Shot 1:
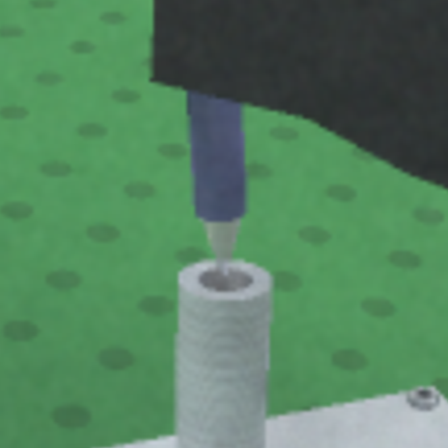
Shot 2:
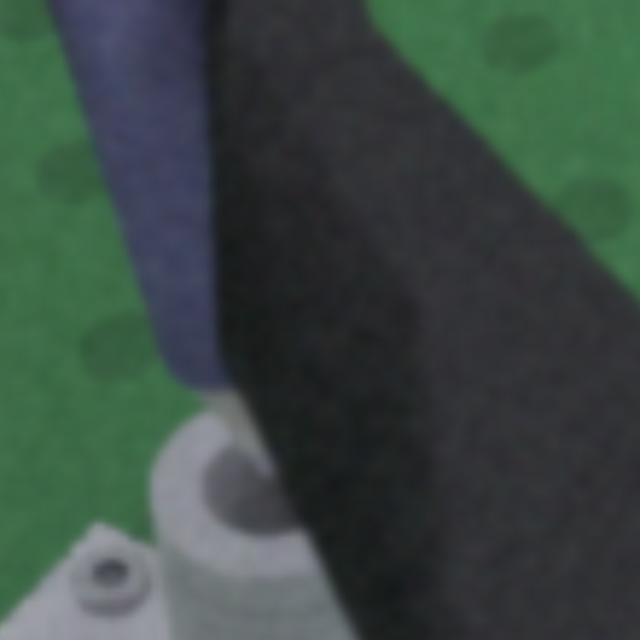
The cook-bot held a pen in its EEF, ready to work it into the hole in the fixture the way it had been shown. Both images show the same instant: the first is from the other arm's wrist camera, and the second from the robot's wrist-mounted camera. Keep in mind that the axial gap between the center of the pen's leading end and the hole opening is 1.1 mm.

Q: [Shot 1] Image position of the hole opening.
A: (225, 279)

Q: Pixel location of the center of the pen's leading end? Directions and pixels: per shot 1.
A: (224, 273)

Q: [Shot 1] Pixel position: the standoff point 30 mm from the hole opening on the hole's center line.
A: (228, 107)

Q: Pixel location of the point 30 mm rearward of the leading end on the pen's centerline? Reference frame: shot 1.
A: (214, 109)

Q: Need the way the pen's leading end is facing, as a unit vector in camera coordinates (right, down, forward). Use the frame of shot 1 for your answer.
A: [0.16, 0.81, 0.57]

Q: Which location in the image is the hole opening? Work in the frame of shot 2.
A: (271, 483)

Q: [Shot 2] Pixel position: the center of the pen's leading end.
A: (268, 470)

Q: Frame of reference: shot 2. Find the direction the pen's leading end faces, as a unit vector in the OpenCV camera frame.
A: [0.23, 0.78, 0.59]

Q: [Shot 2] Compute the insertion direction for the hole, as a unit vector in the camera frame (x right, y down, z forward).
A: [0.10, 0.79, 0.60]

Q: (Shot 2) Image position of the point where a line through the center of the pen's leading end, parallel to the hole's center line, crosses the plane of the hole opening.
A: (269, 482)

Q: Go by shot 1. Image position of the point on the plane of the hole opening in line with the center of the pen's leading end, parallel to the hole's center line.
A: (224, 279)

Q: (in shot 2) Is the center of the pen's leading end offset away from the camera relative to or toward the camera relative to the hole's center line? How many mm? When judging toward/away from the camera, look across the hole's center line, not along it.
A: 0 mm

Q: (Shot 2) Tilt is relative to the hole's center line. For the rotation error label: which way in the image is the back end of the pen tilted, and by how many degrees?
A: Left, 7°

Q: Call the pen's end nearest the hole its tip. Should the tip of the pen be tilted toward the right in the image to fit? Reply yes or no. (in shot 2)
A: no
